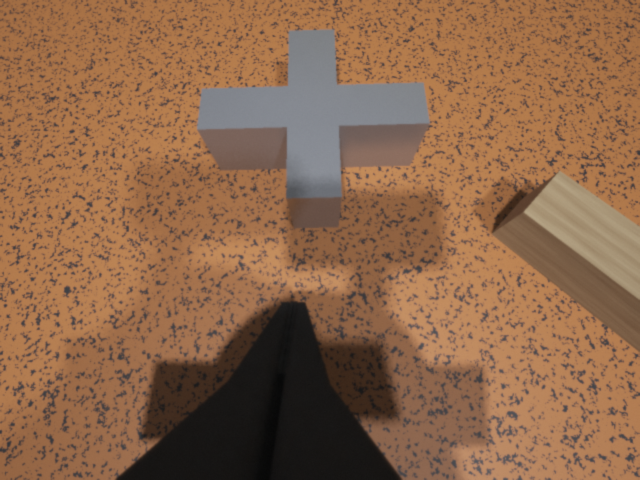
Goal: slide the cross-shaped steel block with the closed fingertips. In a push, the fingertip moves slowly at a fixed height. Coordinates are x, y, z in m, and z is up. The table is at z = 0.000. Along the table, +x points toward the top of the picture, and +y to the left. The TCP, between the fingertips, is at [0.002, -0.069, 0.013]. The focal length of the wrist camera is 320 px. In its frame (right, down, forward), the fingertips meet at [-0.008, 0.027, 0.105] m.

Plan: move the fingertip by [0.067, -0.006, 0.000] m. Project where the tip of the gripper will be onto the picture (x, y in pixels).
[313, 147]

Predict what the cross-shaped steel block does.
It slides along with almost no turn.
